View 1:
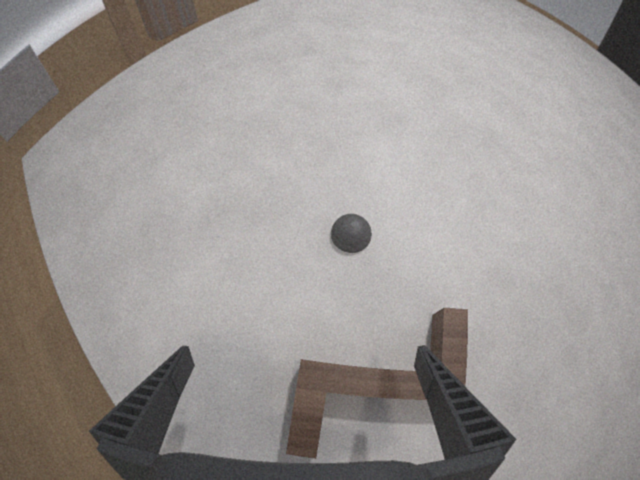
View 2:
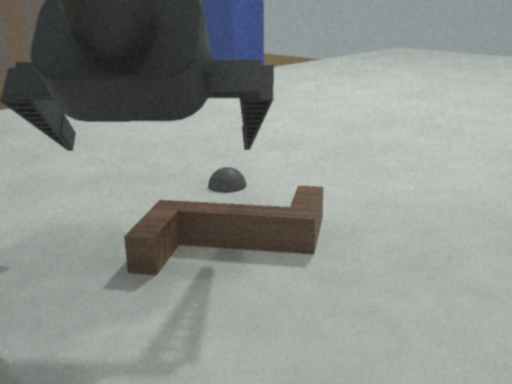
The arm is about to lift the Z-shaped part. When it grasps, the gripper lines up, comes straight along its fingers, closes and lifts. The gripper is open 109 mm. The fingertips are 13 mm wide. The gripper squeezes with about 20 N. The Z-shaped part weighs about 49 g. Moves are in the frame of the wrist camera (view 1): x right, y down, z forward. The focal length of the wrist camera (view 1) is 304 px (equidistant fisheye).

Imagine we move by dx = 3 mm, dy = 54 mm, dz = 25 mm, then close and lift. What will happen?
It's held firmly, and lifts cleanly.

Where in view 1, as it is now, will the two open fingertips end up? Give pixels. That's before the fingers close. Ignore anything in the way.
[222, 420] and [399, 420]
